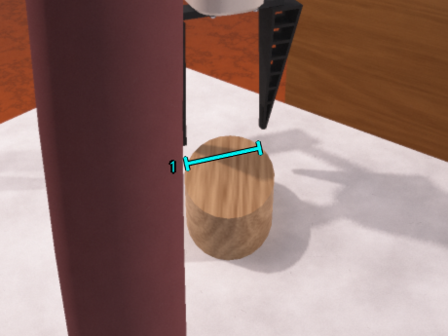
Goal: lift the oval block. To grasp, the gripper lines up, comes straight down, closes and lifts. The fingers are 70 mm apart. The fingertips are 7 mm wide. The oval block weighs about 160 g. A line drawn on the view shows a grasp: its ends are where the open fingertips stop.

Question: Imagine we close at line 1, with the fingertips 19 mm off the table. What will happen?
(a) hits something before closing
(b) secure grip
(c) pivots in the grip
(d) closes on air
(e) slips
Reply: e
